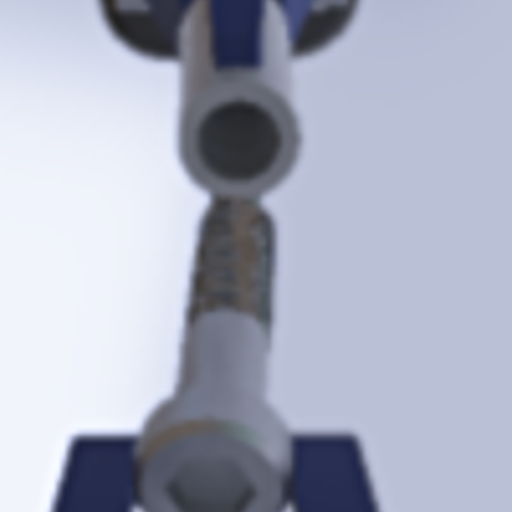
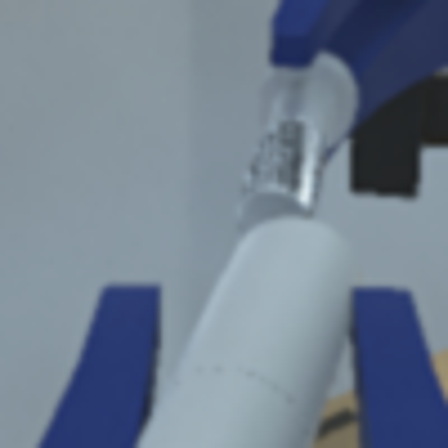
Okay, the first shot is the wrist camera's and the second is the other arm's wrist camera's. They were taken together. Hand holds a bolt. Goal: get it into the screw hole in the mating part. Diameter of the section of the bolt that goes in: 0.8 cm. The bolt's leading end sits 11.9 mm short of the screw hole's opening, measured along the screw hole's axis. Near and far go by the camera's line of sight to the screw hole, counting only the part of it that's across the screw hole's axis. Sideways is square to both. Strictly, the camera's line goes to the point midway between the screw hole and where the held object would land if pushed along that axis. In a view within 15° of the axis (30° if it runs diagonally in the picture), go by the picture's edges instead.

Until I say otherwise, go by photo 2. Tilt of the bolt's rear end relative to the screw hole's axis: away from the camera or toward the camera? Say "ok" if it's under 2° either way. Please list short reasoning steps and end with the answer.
Tip at (272, 222)
30 mm back along its center line: (299, 129)
If it were straight, that would be at (323, 117)
The difference has a component of 19.9 px away from the camera
At about 7.58 px/mm, that's 19.9 / 7.58 = 2.6 mm
Its rear end leans asin(2.6 / 30) = 5° that way, so its tip points toward the camera
Final answer: Away
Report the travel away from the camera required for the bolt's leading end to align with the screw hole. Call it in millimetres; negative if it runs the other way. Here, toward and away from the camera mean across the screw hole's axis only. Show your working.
Photo 2: tip at (272, 222), screw hole at (297, 277)
Photo 1: tip at (237, 229), screw hole at (238, 141)
Let g be the gap along the axis, d the offset away from photo 2's camera, and s the offset to the right in photo 2
s ≈ -4.5 mm
In photo 2 it looks 4.4 mm out along the axis: 0.49 g - 0.87 d - 0.03 s = 4.4
In photo 1 it looks -0.4 mm across the axis (right is positive): -0.95 d - 0.31 s = -0.4
Solving: g = 12.1 mm, d = 1.9 mm
Final answer: -1.9
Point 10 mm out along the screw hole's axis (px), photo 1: (239, 175)
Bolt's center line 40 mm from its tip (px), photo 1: (213, 461)
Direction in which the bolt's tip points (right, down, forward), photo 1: [0.11, -0.57, 0.81]
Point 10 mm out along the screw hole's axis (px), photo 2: (315, 233)
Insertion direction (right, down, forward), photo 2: [-0.23, 0.48, -0.85]
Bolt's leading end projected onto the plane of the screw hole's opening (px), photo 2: (247, 274)
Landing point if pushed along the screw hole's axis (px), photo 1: (236, 186)
